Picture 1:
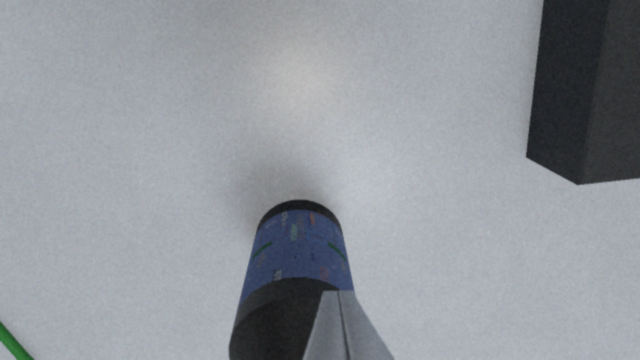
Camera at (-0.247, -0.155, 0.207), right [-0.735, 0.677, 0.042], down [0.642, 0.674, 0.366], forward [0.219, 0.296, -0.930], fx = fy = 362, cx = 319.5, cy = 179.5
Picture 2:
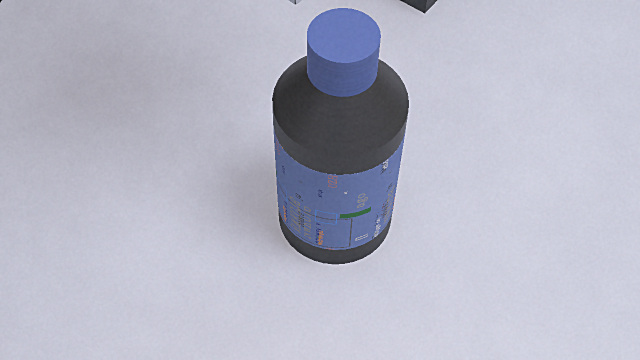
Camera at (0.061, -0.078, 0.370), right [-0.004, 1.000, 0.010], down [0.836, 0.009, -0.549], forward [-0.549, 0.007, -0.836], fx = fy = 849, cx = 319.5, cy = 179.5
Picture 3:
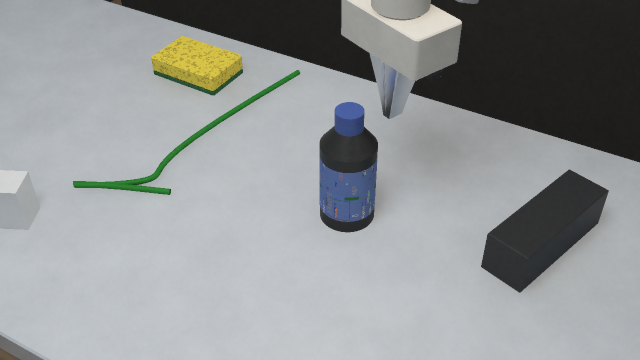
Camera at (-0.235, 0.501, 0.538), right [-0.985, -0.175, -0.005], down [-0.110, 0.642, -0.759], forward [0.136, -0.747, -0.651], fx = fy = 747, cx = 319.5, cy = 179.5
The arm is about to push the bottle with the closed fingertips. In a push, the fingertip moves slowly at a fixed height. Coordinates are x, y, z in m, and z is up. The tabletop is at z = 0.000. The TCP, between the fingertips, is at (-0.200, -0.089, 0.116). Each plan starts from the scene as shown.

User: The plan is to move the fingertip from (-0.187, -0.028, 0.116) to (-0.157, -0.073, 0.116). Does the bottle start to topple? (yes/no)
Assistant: yes

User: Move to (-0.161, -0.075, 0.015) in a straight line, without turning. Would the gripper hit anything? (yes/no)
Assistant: yes
